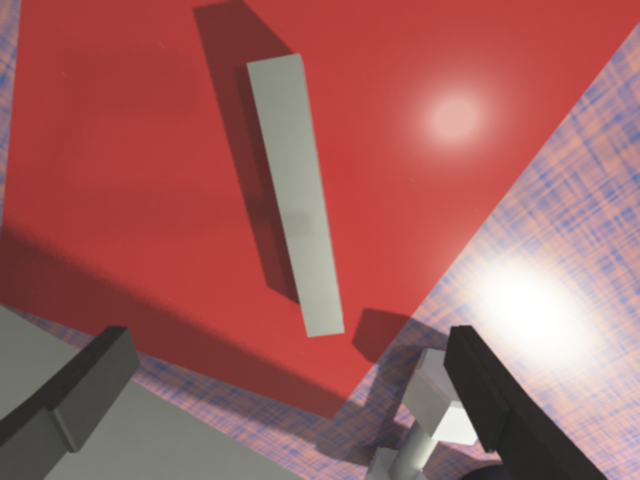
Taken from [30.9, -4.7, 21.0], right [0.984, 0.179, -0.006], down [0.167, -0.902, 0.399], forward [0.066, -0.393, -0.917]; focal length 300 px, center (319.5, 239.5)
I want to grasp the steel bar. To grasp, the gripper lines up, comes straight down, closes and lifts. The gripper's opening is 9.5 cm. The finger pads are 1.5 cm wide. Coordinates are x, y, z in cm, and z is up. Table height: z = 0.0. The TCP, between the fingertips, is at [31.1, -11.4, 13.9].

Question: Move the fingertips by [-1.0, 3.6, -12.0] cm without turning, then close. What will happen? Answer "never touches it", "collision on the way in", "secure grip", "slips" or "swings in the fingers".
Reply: swings in the fingers
